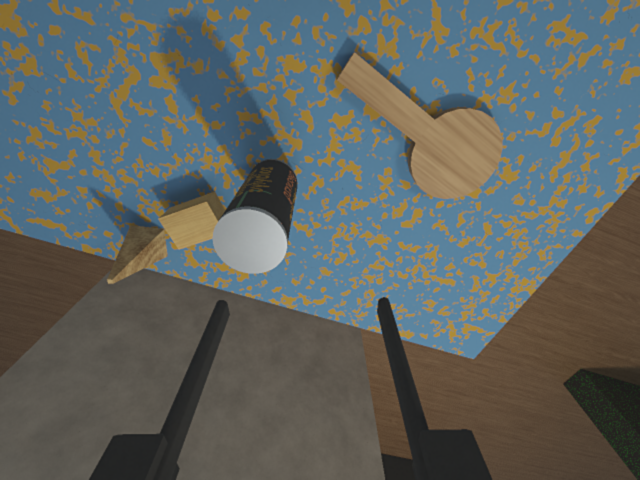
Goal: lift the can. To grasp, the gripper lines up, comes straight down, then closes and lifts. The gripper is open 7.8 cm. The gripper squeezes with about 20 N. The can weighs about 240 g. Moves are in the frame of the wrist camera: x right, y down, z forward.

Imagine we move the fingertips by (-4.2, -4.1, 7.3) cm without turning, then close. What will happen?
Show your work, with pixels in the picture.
Open fingertips: (201, 233) and (303, 232)
Their height above the table: 11.8 cm
Way in: clear.
The fingers overlap it by 1.6 cm from their tips.
Width at the pads: 5.2 cm
Once gripped, the pads press on it head-on.
Weight: about 240 g
Center of mass: (264, 206), 0.0 cm horizontally from the middle of where it's gripped
The pads can hold that.
Answer: It's held firmly, and lifts cleanly.

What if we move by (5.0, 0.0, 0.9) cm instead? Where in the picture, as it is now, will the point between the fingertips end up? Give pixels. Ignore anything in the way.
(394, 303)

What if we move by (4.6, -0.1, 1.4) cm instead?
(385, 300)

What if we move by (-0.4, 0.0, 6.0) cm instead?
(302, 289)

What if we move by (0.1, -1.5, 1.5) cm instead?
(306, 275)
